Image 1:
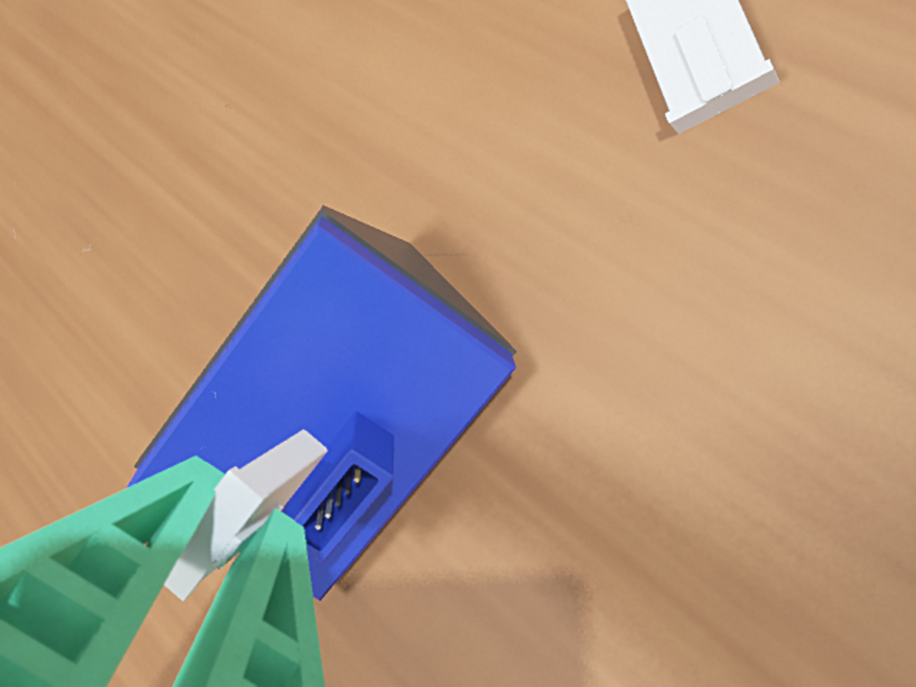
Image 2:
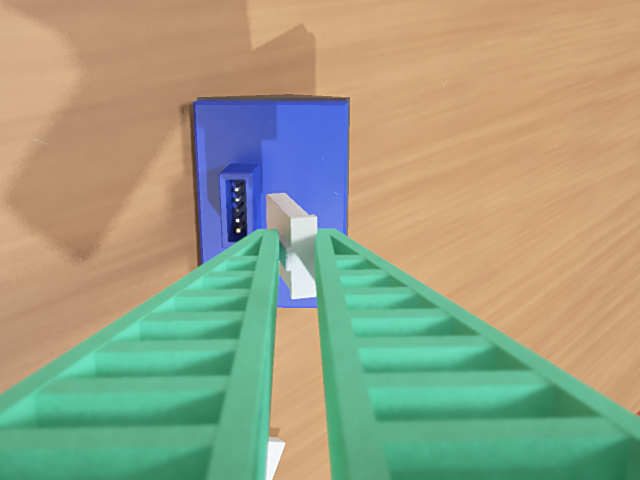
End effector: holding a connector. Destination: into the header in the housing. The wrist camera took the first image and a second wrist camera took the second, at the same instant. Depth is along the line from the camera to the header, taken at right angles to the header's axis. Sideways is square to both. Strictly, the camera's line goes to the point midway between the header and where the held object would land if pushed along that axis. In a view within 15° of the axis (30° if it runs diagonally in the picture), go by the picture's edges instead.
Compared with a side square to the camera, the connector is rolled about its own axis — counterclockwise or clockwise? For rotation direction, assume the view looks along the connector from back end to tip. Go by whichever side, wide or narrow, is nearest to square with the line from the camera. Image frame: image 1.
Counterclockwise
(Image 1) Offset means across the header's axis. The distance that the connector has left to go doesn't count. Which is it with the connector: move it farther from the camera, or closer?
Move it farther from the camera, 7 mm.
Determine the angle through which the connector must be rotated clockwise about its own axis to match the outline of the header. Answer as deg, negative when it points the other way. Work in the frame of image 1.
0
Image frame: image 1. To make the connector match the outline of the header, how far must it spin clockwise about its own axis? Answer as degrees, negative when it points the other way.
0
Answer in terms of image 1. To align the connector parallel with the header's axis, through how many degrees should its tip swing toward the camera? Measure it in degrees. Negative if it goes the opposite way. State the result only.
9
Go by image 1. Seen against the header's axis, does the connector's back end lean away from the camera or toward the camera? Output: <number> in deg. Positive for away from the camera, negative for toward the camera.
-9
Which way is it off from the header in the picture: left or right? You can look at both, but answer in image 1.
Left
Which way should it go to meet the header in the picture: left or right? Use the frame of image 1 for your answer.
Right
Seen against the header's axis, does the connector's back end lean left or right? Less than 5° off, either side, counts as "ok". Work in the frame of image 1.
Left
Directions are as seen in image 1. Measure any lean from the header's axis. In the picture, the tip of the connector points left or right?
right
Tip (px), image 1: (285, 478)
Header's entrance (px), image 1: (336, 508)
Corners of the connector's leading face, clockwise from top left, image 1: (303, 428), (328, 449), (267, 527), (243, 506)
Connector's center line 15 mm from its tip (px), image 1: (248, 505)
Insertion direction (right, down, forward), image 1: [-0.06, -0.34, 0.94]
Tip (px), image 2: (276, 225)
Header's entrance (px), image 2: (236, 211)
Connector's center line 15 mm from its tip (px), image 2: (289, 241)
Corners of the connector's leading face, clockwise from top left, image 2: (265, 193), (285, 192), (286, 255), (267, 257)
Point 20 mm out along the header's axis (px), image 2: (223, 229)
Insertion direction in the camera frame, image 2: [0.03, -0.27, 0.96]
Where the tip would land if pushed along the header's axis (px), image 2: (278, 220)
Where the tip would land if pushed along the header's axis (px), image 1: (289, 463)
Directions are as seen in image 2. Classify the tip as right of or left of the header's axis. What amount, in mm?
Right, 11 mm
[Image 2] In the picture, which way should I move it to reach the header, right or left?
left
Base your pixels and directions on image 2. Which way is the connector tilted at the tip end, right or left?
Left
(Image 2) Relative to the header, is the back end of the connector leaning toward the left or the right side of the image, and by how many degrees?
Toward the right side, 17 degrees
